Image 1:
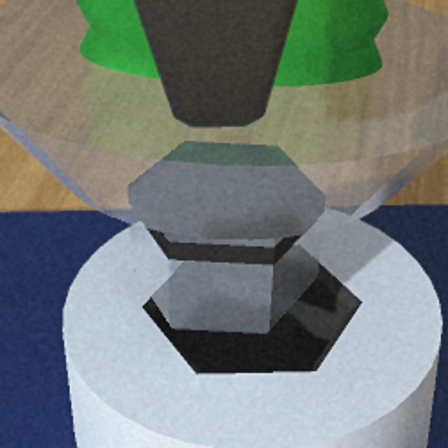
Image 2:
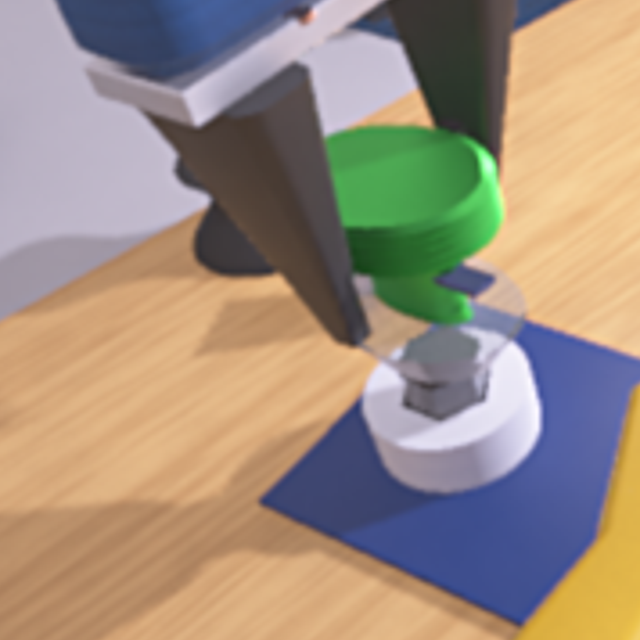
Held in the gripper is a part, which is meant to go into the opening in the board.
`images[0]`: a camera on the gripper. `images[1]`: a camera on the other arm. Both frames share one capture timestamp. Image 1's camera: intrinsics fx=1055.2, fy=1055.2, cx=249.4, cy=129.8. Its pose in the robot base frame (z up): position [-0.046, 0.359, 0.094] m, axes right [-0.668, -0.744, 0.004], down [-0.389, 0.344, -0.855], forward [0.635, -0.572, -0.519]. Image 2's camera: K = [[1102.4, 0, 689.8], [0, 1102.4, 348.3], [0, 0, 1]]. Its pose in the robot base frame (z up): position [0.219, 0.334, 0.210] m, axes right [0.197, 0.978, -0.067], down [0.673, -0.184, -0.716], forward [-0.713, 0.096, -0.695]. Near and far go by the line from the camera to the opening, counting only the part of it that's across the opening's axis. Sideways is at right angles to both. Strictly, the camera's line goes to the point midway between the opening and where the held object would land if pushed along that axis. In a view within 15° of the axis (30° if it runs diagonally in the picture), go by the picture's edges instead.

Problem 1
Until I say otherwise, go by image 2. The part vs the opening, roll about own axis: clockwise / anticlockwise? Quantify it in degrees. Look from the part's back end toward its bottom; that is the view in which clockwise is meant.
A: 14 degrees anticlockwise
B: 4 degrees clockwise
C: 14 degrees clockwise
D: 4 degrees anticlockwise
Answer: B
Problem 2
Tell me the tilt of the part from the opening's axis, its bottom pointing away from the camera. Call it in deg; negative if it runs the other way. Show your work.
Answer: If it were straight, the part would be seen about 46° from end-on
It's seen about 49° from end-on
Its back end leans 49 - 46 = 3° further from the camera, so its bottom points nearer to the camera
=> -3
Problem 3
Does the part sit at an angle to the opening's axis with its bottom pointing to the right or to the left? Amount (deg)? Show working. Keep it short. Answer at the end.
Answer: Bottom at [449, 389]
50 mm back along its center line: [396, 220]
If it were straight, that would be at [397, 226]
The difference has a component of 0.1 px to the right
At about 4.83 px/mm, that's 0.1 / 4.83 = 0.0 mm
Its back end leans asin(0.0 / 50) = 0° that way
=> 0 degrees
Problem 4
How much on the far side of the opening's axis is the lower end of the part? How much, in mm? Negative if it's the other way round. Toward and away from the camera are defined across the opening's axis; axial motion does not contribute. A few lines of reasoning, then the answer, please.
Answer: Image 2: bottom at [449, 389], opening at [446, 385]
Image 1: bottom at [224, 277], opening at [252, 304]
Let g be the gap along the axis, d the offset away from image 2's camera, and s the offset to the right in image 2
s ≈ 0.4 mm
In image 2 it looks -1.0 mm out along the axis: 0.73 g + 0.69 d = -1.0
In image 1 it looks 2.9 mm out along the axis: 0.76 g - 0.4 d - 0.51 s = 2.9
Solving: g = 2.1 mm, d = -3.7 mm
=> -3.7
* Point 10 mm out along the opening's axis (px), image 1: [252, 230]
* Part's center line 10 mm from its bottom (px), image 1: [226, 204]
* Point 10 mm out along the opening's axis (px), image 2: [437, 357]
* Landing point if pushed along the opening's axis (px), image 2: [451, 395]
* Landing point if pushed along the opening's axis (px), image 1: [224, 292]
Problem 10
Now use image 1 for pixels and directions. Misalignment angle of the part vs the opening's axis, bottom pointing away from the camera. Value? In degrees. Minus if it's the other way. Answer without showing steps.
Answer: 2
